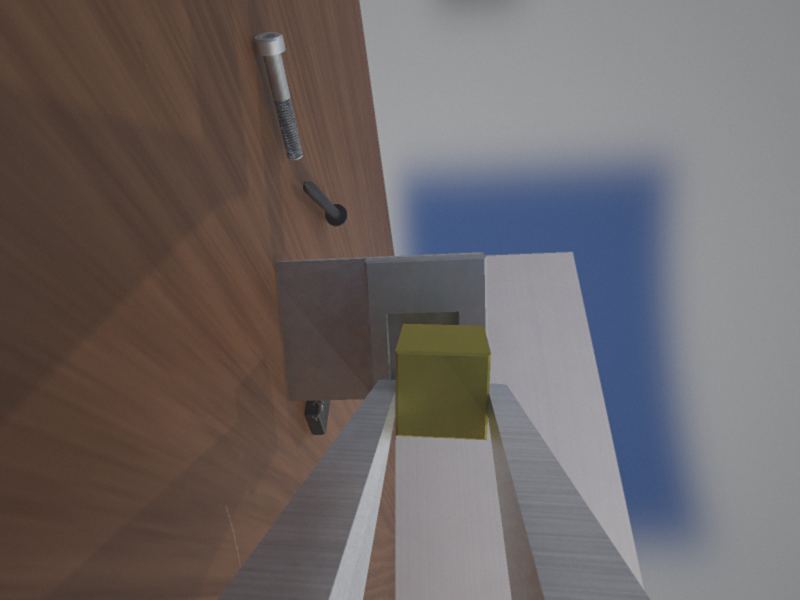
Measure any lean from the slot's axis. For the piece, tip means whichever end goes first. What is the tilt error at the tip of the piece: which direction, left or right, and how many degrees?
Right, 2°

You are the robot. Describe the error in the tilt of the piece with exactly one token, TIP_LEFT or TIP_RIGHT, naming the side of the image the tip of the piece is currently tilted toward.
TIP_RIGHT

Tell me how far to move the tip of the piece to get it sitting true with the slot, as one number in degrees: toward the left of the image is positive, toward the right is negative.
2°

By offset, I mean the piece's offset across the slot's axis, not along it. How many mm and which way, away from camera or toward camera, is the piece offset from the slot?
0.8 mm toward the camera.

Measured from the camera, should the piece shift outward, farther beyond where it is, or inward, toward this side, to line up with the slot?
Outward

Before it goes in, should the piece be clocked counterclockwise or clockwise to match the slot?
counterclockwise

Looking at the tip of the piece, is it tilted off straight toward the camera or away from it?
Toward

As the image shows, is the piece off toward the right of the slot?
Yes
